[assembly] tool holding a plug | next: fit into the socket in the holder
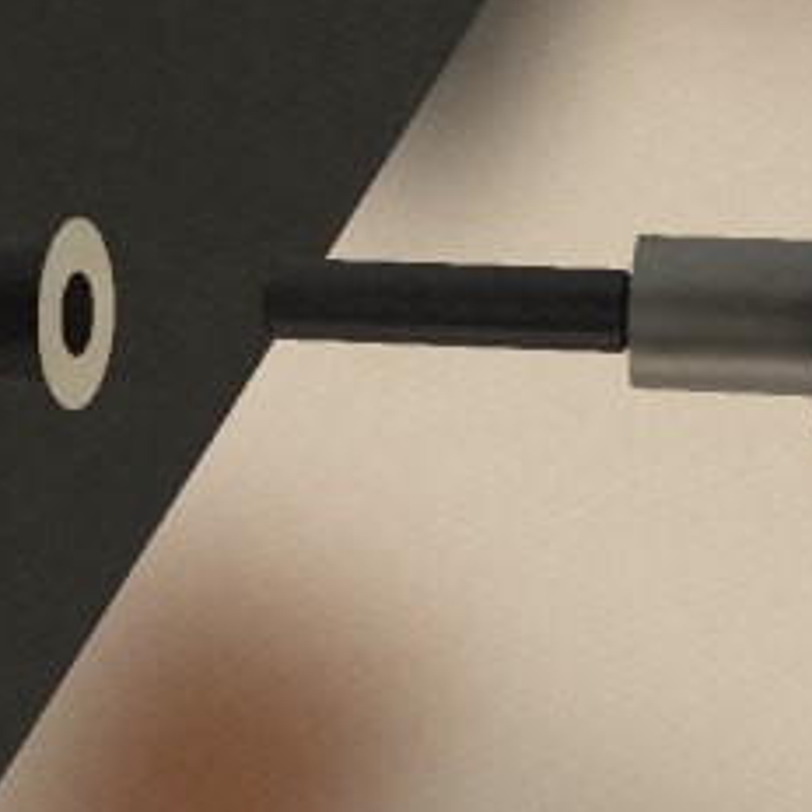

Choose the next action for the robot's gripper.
Swing the plug's back end 4.1 degrees toward the viewer, pivoting on its leading end. Shift the plug 1.1 mm toward the bottom of the picture and 0.6 mm away from the viewer. Then slide it straight in.
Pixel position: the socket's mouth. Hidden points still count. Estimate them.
(76, 313)
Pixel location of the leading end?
(268, 298)
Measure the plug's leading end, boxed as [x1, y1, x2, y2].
[261, 269, 275, 326]
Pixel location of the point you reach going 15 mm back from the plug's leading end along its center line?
(573, 309)
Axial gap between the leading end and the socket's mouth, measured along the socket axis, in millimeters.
10.4 mm
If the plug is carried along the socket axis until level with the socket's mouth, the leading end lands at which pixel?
(72, 291)
